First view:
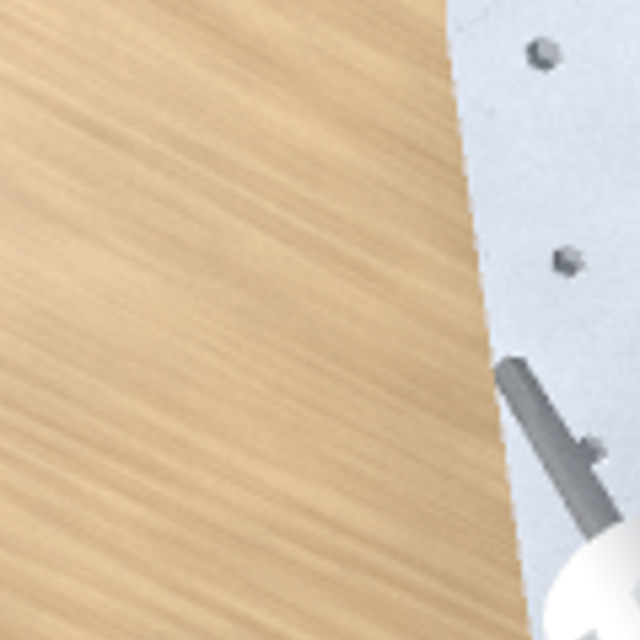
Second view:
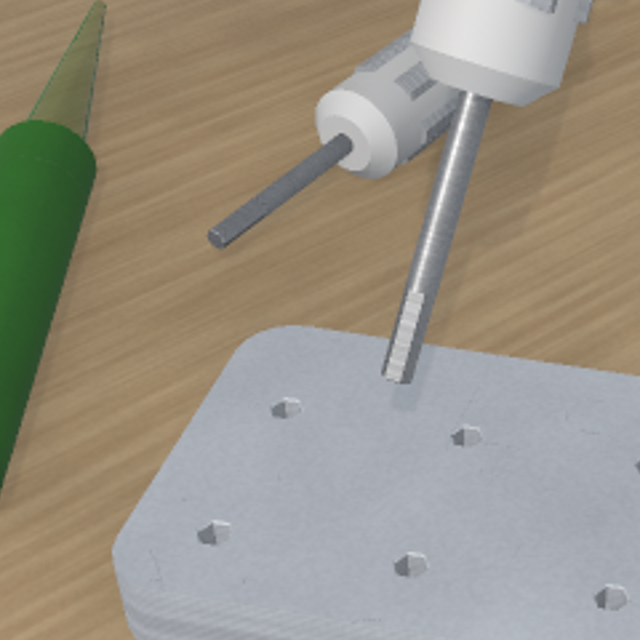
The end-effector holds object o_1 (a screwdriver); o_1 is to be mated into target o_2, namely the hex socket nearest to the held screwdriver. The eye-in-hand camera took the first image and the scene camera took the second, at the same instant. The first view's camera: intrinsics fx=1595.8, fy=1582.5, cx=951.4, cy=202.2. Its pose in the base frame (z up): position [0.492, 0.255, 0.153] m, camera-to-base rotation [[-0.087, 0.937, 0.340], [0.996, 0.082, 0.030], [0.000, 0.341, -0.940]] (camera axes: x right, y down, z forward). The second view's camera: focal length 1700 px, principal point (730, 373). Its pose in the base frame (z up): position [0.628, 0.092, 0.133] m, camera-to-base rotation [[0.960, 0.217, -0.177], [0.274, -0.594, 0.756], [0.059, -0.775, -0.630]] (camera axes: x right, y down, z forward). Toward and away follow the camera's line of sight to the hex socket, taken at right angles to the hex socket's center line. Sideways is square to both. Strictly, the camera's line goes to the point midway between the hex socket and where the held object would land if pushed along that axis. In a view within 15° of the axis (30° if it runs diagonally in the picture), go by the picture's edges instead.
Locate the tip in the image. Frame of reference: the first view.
(509, 369)

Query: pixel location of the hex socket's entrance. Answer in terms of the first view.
(569, 262)

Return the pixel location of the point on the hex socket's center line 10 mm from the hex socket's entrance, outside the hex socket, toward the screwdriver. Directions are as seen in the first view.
(547, 298)

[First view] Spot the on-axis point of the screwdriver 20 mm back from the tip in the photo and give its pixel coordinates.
(579, 487)

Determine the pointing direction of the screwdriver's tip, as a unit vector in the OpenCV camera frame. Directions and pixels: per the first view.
[-0.51, -0.43, 0.74]

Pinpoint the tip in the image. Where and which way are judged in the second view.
(395, 379)

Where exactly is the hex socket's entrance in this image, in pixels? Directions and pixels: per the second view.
(411, 564)

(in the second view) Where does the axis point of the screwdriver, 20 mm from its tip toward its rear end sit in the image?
(446, 200)

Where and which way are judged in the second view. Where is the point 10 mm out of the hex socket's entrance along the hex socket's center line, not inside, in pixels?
(405, 502)

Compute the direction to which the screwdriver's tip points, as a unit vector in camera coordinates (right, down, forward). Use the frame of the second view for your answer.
[-0.30, 0.94, 0.16]

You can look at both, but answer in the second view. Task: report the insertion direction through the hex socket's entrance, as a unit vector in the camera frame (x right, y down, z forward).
[-0.06, 0.77, 0.63]

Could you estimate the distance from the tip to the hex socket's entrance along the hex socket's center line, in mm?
27.5

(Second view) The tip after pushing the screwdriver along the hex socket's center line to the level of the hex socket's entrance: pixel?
(411, 561)

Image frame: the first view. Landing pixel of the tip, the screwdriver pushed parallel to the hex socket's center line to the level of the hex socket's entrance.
(573, 261)

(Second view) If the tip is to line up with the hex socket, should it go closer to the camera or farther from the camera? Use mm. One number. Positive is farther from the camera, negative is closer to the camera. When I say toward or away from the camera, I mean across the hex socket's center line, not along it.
-0.6

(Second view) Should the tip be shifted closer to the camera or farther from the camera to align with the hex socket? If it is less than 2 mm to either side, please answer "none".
none

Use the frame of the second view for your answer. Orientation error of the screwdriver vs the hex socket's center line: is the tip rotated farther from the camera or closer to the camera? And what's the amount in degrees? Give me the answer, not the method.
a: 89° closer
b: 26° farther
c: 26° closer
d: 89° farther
c

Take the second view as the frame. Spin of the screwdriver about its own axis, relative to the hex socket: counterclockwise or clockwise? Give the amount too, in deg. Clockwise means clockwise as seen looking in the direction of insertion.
Hard to tell from this view: somewhere between 16° clockwise and 13° counterclockwise. A closer look or another angle would help.

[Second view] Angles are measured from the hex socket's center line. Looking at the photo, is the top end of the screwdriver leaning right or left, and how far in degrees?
Right, 20°

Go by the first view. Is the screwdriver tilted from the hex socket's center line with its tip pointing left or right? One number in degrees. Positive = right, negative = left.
-31

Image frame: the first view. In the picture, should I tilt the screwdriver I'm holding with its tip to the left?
No
